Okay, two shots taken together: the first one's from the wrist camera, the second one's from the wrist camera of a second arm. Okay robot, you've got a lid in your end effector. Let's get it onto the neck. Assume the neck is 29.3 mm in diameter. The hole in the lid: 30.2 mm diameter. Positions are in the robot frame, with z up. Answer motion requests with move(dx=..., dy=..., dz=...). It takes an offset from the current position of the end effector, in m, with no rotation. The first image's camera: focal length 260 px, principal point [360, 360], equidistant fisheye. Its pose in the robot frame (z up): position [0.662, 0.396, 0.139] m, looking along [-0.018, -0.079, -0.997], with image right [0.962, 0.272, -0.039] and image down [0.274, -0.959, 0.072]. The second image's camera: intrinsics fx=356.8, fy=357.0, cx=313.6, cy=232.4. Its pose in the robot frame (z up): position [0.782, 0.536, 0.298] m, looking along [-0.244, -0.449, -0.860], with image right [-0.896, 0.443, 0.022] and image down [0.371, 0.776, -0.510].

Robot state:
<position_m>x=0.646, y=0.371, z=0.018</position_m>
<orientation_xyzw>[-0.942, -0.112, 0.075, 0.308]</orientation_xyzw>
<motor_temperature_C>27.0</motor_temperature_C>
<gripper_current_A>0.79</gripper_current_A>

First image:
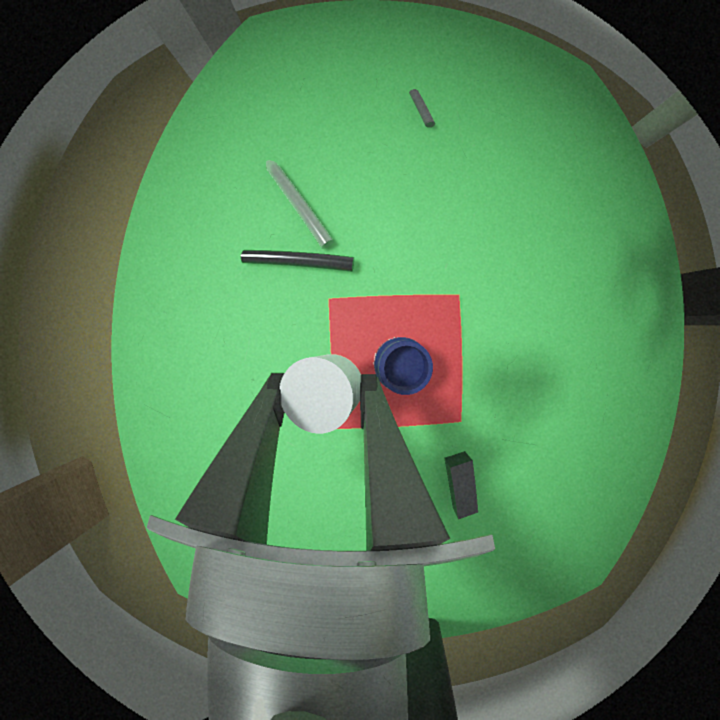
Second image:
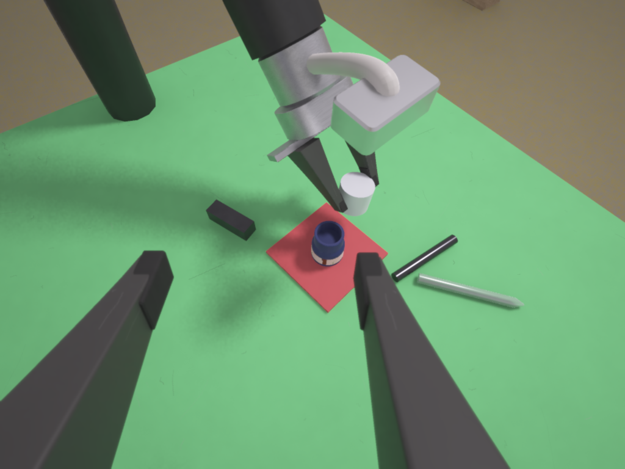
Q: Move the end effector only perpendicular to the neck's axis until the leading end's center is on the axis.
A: move(dx=0.035, dy=0.019, dz=0.000)

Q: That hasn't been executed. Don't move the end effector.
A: move(dx=0.000, dy=0.000, dz=0.000)
